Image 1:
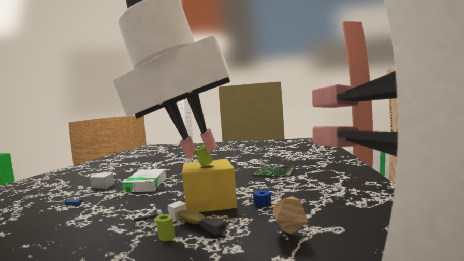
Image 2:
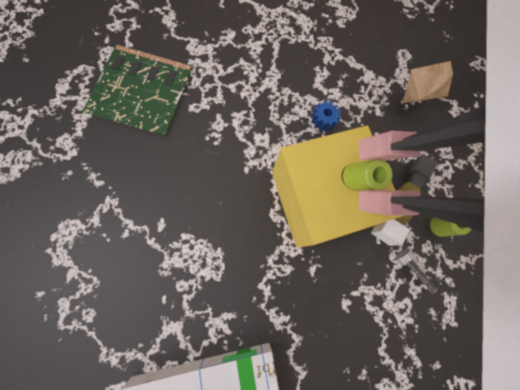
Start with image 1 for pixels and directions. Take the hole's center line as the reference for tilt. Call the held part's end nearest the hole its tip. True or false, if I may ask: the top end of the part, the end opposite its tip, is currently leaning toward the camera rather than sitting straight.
True

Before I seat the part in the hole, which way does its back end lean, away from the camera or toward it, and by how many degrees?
Toward the camera, by 7 degrees.

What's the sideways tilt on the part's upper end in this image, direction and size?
Left, 17°

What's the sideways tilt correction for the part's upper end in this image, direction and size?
Right, 17°

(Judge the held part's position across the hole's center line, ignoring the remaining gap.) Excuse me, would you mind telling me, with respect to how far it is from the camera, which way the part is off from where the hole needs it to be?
Too far from the camera

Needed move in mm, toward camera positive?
2.0 mm
